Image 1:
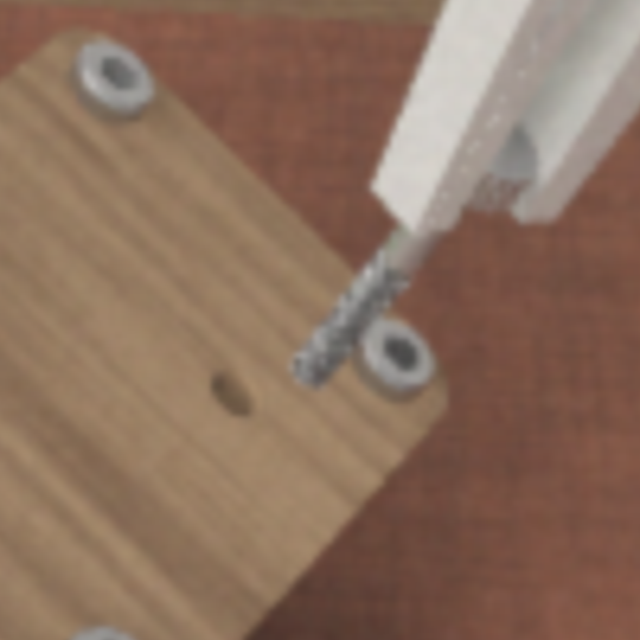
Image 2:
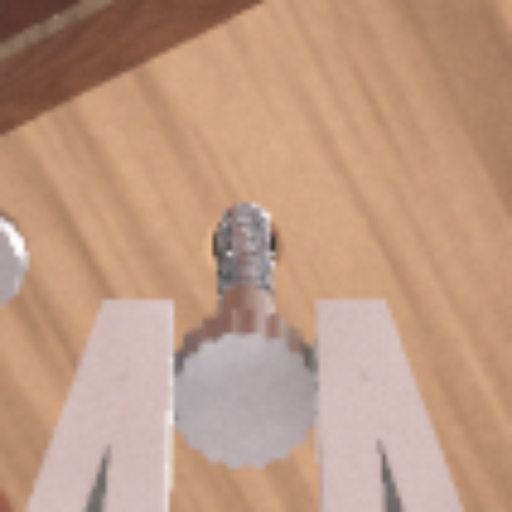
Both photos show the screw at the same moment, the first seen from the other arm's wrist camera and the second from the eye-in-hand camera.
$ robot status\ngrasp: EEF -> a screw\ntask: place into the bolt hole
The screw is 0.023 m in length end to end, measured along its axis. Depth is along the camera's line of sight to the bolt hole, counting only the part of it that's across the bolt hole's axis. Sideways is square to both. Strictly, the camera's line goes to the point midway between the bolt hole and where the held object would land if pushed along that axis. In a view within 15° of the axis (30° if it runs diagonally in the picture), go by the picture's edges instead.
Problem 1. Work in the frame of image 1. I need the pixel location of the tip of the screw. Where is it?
[307, 374]

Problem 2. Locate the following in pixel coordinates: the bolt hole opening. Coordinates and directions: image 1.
[236, 392]

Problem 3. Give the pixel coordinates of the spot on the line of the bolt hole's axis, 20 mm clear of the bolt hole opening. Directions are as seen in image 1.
[401, 221]

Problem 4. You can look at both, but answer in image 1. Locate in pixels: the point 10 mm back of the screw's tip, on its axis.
[386, 276]

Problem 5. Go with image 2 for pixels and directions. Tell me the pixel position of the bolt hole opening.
[243, 246]

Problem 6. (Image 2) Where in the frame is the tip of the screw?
[244, 226]

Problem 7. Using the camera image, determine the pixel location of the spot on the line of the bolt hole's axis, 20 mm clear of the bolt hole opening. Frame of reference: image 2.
[245, 354]

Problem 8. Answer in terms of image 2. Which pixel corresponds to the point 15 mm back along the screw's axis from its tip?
[244, 335]

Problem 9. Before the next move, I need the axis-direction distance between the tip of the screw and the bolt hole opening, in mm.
6.7

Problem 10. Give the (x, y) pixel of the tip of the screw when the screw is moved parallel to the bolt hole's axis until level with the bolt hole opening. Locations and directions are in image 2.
[244, 195]

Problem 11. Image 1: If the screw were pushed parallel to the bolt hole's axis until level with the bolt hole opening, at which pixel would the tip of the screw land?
[254, 428]

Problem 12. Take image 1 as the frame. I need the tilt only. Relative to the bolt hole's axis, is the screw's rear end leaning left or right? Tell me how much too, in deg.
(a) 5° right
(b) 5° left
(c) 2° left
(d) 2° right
b

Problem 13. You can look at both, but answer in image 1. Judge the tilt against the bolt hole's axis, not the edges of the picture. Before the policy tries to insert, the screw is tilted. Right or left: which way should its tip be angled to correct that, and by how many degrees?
Left, 5 degrees

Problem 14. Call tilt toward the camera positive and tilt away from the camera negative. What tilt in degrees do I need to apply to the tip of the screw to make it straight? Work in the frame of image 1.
-3°

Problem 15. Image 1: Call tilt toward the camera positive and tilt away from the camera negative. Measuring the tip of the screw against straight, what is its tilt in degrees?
+3°

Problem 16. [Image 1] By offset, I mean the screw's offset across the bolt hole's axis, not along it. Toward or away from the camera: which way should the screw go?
Away from the camera

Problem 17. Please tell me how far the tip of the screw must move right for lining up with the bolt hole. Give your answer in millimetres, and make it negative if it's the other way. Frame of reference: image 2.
-0.1
